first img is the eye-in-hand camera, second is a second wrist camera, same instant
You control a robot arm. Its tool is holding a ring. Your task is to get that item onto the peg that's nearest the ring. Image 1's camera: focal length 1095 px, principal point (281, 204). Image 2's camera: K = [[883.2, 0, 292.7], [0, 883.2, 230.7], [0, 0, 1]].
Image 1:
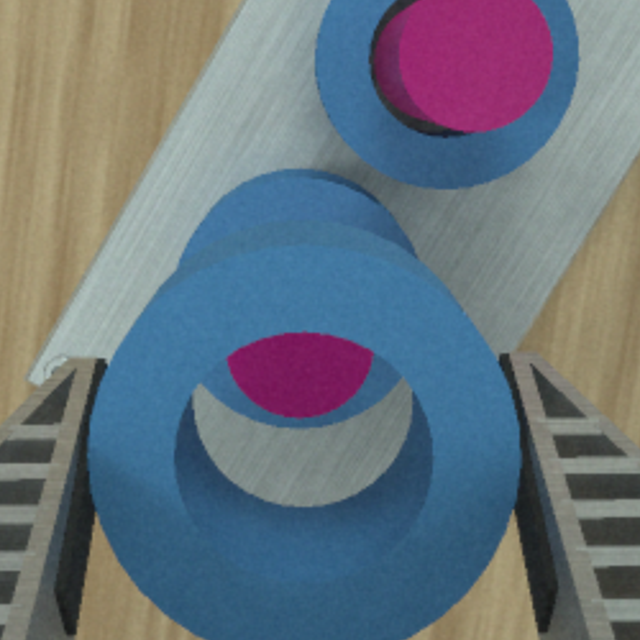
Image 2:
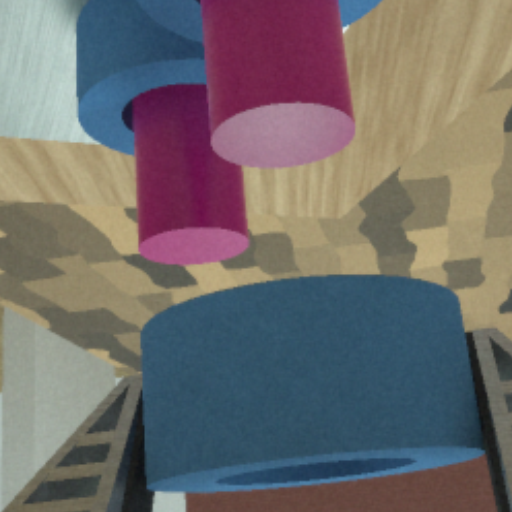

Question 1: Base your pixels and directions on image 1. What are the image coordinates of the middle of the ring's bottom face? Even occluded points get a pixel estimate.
(302, 401)
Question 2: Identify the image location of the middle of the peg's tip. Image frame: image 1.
(299, 345)
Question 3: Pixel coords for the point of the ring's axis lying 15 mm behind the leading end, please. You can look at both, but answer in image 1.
(303, 444)
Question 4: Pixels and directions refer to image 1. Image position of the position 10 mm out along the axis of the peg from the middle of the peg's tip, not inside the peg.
(299, 364)
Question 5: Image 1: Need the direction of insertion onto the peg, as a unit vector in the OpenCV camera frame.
[0.01, -0.11, 0.99]
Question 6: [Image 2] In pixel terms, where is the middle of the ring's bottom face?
(300, 322)
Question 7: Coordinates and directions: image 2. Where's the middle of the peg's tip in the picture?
(283, 137)
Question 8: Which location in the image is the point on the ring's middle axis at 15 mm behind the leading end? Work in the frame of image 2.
(312, 438)
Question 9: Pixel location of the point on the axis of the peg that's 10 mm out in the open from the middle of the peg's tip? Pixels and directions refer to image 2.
(290, 203)
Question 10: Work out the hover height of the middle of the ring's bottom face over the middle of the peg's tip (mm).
26.9 mm
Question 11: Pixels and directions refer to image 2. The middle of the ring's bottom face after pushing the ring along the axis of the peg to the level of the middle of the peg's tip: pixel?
(281, 138)
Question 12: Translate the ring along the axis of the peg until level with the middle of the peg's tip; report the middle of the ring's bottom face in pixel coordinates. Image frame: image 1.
(301, 344)
